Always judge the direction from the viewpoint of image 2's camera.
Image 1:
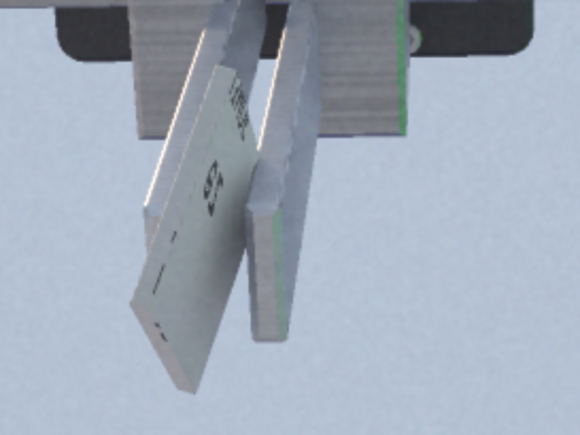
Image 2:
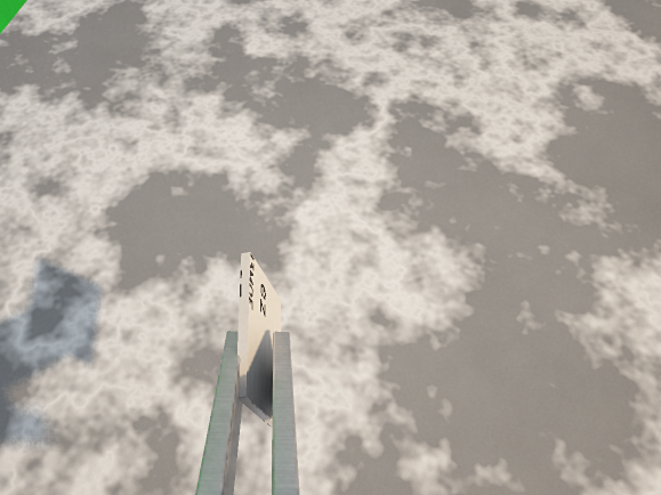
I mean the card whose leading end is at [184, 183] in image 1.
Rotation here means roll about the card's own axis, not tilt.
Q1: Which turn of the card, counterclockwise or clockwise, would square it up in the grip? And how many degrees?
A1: 17° clockwise

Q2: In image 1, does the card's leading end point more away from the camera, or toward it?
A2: toward

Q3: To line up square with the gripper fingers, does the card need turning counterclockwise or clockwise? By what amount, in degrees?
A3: 17° clockwise

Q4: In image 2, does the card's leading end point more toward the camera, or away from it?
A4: away
